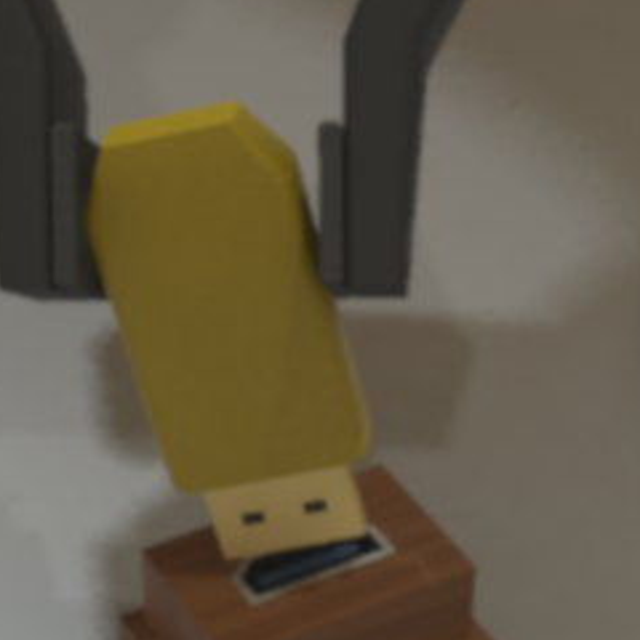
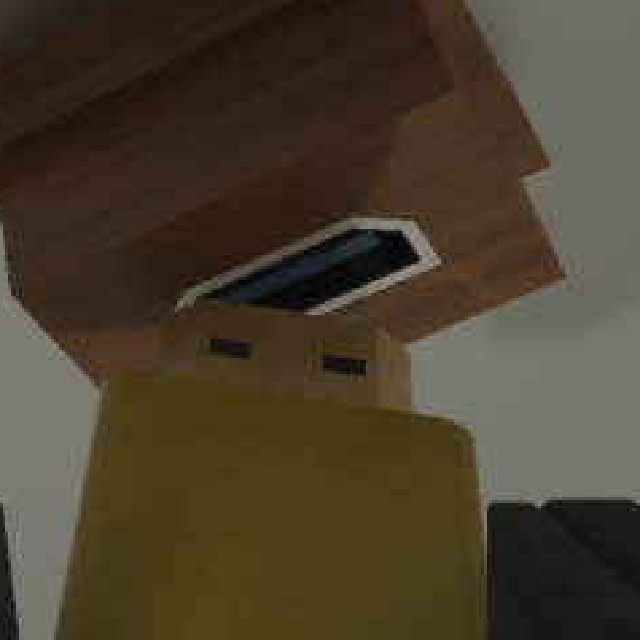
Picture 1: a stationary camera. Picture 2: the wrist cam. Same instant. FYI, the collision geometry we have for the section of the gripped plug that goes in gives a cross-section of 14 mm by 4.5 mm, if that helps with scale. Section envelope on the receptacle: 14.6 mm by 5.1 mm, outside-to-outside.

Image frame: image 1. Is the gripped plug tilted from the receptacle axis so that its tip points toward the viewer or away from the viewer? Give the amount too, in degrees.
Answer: 10.6° toward
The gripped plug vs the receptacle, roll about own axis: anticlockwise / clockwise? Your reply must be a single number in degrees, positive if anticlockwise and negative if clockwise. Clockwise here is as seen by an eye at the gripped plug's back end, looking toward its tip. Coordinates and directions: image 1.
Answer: -32.3
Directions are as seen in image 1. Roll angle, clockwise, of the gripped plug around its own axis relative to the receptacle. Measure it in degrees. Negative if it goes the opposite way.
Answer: 32.3
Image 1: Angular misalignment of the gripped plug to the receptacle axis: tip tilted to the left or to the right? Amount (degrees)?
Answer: 15.1° right
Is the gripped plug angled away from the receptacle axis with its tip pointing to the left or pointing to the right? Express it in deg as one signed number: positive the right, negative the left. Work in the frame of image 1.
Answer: 15.1
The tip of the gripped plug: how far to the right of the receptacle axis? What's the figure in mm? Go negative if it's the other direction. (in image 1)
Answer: -1.1
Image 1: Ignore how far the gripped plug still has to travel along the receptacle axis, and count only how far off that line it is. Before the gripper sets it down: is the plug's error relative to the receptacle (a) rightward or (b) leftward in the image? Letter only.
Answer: b
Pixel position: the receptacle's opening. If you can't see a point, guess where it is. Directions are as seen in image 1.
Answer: [308, 558]
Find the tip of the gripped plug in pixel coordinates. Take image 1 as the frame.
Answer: [297, 536]
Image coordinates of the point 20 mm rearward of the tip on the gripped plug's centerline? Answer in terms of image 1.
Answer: [242, 359]
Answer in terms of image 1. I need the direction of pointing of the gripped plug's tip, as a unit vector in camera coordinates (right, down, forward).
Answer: [0.23, 0.82, 0.53]
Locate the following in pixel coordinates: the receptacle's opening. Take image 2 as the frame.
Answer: [291, 285]
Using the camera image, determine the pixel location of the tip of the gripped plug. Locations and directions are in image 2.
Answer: [284, 338]
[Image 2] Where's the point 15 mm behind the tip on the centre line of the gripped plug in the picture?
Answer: [274, 532]
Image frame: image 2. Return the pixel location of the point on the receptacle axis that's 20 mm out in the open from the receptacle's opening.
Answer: [382, 591]
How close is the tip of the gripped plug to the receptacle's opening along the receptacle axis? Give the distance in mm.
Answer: 3.4 mm
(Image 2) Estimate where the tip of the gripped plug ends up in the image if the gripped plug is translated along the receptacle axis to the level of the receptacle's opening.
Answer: [271, 294]
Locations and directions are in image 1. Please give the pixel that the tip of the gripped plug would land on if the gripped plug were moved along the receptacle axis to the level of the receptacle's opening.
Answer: [297, 562]
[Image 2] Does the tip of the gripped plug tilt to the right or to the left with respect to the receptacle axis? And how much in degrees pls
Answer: 11.7° right
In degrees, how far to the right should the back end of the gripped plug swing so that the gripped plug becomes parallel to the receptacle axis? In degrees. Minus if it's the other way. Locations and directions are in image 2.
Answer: 11.7
